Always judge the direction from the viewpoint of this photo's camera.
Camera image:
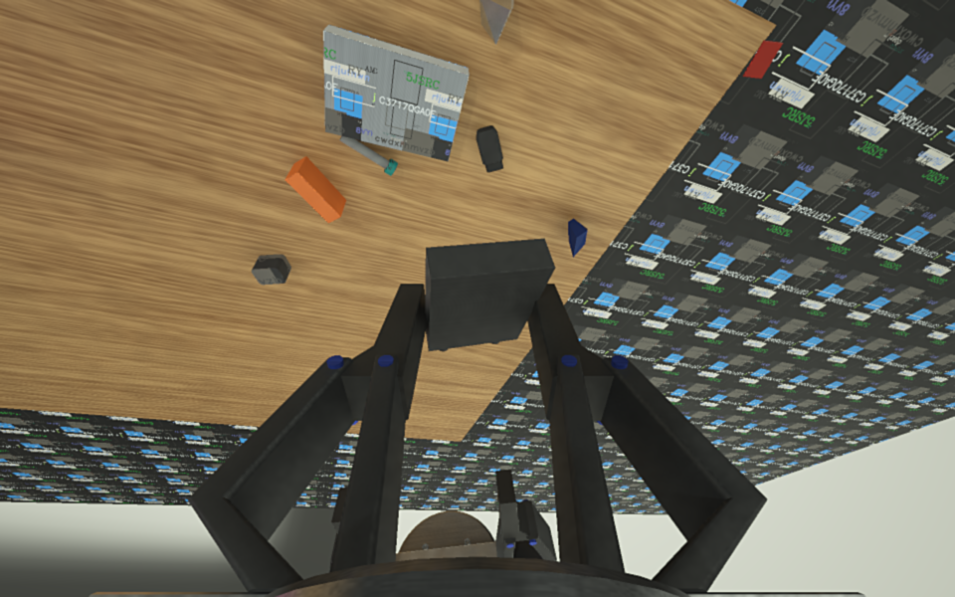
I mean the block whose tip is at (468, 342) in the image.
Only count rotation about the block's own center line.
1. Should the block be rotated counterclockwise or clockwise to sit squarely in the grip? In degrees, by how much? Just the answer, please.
clockwise, 11.4°

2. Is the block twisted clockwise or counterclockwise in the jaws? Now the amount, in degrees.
counterclockwise, 11.4°
